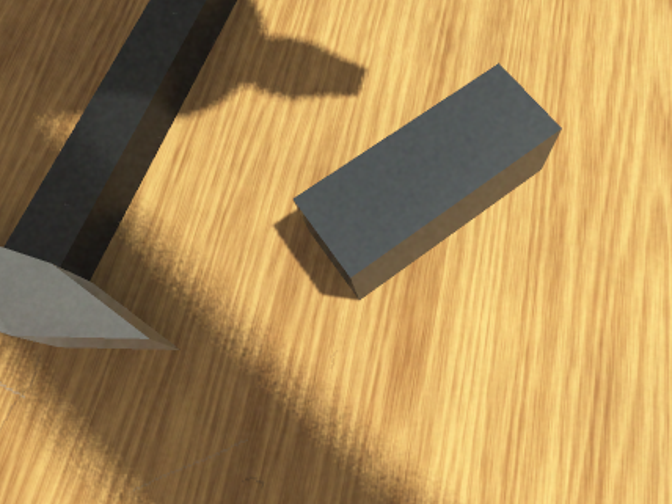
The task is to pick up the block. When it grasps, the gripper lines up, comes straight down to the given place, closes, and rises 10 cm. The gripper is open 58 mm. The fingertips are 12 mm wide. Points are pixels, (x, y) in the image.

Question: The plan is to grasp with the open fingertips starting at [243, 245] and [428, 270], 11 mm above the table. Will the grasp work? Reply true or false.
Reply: false
